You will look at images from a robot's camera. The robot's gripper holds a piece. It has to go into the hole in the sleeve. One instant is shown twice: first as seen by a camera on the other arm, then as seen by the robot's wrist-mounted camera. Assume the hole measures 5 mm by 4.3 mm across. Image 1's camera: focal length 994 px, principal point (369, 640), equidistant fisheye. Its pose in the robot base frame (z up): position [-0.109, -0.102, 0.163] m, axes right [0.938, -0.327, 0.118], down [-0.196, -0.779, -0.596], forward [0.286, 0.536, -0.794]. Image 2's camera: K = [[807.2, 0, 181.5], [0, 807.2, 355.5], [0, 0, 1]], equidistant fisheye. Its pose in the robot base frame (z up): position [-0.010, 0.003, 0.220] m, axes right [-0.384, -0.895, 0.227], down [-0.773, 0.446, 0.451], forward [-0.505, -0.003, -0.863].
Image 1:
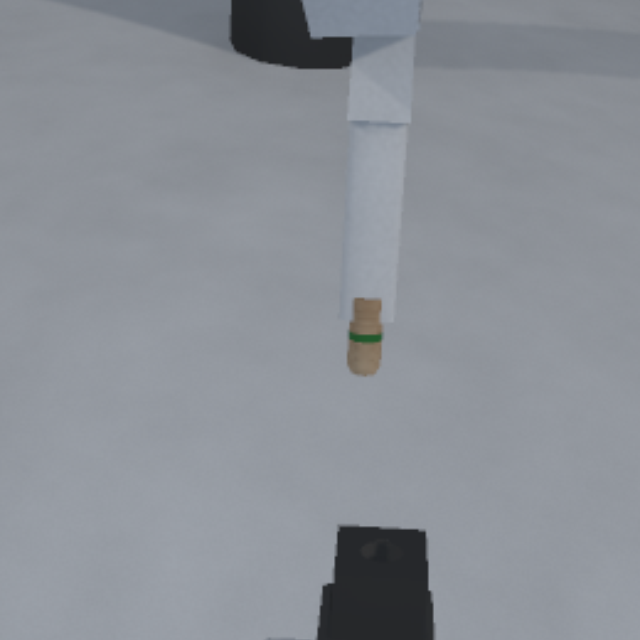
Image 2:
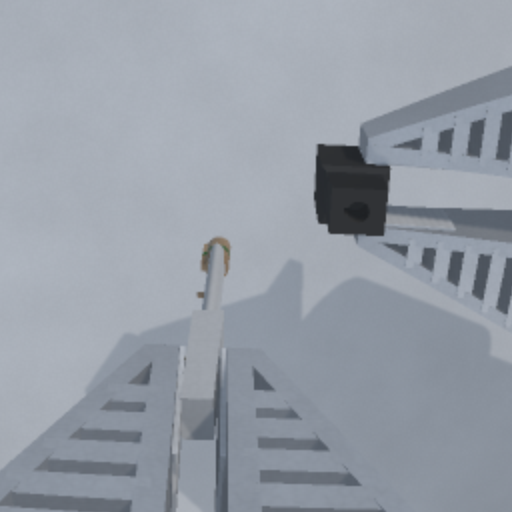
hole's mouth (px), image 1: (381, 551)
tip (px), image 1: (363, 371)
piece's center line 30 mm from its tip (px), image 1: (378, 127)
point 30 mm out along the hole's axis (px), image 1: (402, 267)
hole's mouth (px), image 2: (358, 212)
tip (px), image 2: (219, 245)
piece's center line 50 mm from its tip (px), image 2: (198, 406)
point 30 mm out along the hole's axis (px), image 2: (377, 282)
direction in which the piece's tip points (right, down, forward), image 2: [0.09, -0.53, 0.84]
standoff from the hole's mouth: 0.0106 m
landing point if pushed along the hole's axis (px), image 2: (222, 222)
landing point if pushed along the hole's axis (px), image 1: (358, 450)

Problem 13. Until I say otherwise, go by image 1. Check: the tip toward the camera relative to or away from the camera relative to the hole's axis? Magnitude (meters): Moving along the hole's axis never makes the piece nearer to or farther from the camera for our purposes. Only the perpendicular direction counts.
away, 0.0259 m

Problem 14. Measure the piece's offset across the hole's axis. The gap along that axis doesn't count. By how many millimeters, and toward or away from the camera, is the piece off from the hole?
25.9 mm away from the camera.

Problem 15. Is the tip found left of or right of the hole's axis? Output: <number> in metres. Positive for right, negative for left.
-0.0034

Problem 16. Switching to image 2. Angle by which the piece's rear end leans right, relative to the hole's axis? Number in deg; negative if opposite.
0

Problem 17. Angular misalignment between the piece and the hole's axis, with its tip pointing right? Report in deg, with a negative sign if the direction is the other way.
0
